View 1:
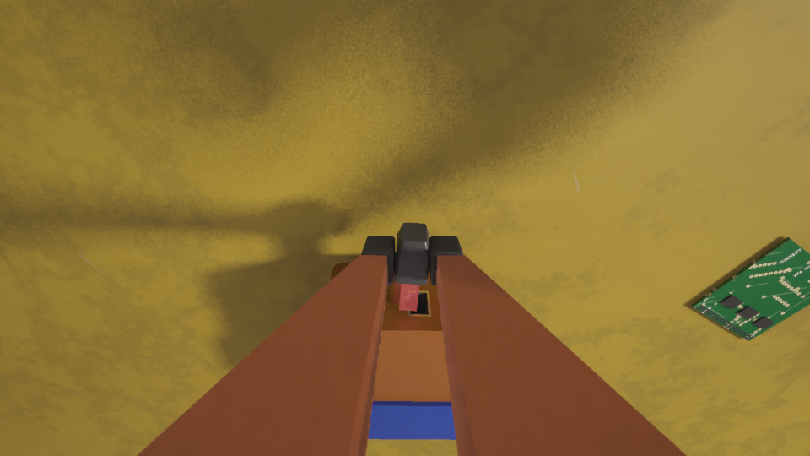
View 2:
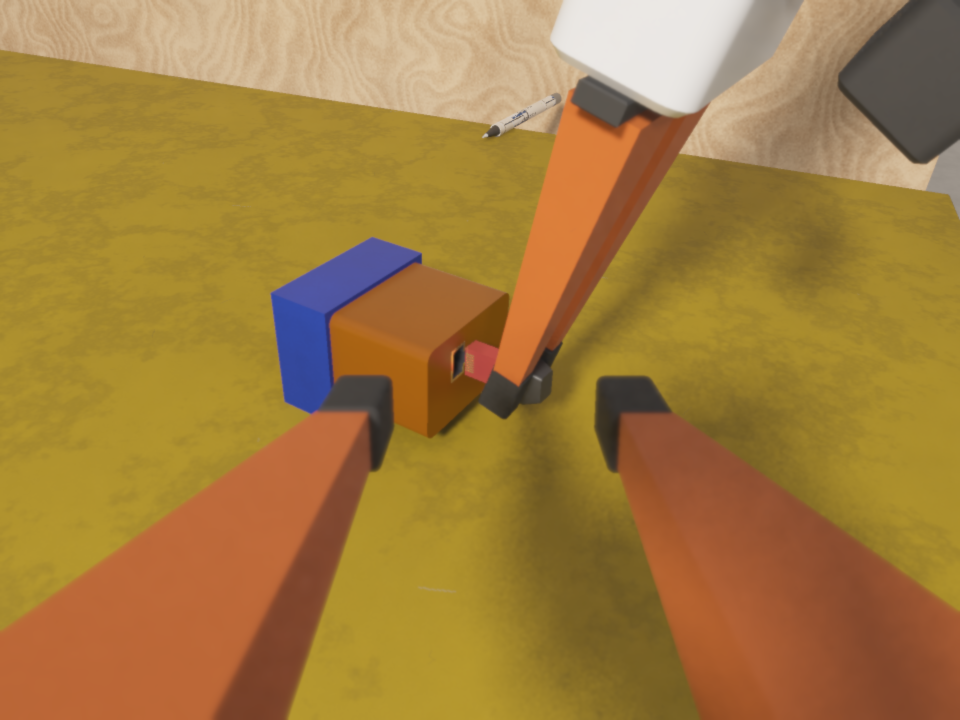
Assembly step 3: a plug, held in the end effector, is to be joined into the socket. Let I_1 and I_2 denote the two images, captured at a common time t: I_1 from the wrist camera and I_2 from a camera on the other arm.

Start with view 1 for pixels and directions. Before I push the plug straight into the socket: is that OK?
No. Swing the plug's rear end 3.0° left, pivoting on its tip. Move the plug 0.4 cm right and 0.1 cm to the far side. Then push it straight in.

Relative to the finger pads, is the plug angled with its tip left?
Yes
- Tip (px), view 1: (407, 299)
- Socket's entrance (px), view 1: (418, 303)
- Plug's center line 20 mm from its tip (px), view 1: (411, 260)
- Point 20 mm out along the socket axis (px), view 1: (420, 263)
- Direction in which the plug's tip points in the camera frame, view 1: [-0.07, 0.81, 0.58]
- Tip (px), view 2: (469, 357)
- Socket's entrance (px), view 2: (457, 362)
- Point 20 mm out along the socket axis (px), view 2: (505, 380)
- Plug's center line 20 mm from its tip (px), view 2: (515, 375)
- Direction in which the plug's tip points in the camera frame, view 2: [-0.82, -0.32, 0.47]
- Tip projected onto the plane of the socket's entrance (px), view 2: (464, 355)
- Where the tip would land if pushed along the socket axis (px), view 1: (407, 304)
